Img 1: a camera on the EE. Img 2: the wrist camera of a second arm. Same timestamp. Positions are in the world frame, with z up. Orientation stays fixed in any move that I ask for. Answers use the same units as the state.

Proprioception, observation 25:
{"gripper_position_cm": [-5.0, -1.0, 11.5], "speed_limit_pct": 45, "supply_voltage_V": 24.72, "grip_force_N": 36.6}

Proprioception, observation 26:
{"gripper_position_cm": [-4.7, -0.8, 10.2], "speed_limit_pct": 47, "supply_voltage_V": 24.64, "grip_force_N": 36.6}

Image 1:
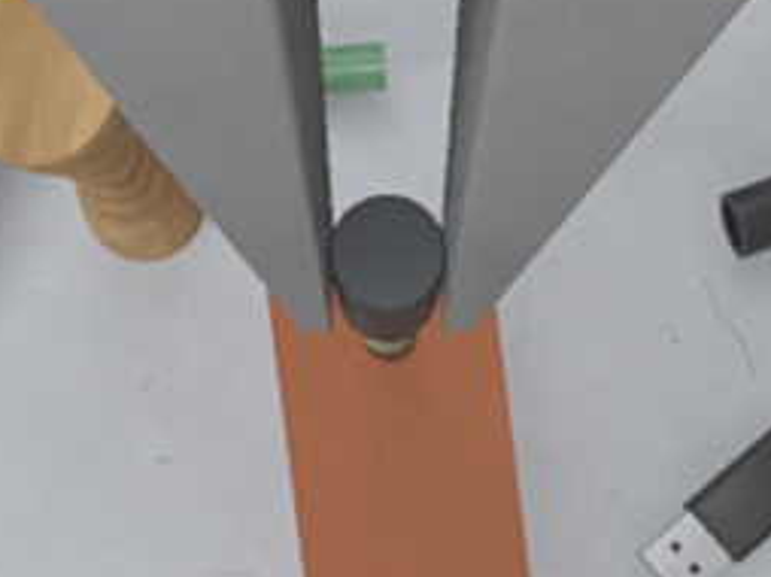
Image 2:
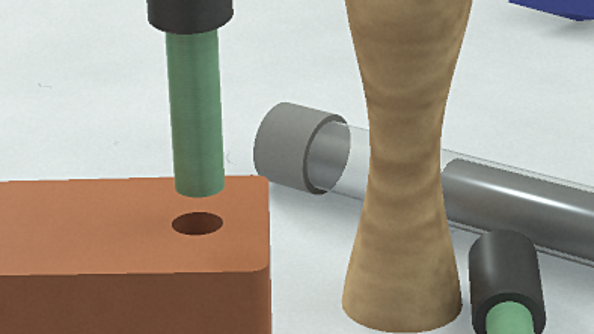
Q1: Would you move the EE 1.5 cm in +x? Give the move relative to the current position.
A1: [1.5, 0.0, 0.0]
